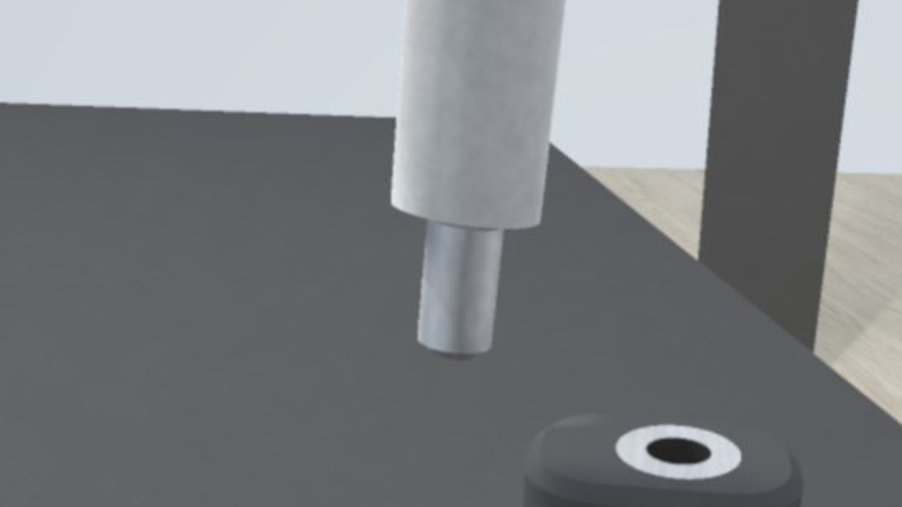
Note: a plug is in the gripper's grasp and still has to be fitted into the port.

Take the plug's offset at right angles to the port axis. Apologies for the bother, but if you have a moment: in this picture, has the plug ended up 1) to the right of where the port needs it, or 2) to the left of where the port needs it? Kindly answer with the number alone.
2

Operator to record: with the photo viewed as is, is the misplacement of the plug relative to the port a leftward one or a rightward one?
Leftward

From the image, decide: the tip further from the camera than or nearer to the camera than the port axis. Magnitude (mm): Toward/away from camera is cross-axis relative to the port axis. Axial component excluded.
Nearer, 3.4 mm

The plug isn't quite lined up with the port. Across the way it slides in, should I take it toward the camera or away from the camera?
away

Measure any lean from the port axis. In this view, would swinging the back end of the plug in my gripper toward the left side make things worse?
No

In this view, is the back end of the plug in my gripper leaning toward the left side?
No
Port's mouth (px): (678, 451)
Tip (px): (453, 351)
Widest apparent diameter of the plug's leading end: 51 px
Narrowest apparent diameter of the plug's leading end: 16 px
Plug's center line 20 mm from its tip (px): (478, 84)
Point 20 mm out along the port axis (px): (700, 220)
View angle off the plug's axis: 72°
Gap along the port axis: 9.1 mm
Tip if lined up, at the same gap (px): (688, 351)
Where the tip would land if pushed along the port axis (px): (453, 458)
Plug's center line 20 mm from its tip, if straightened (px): (454, 82)
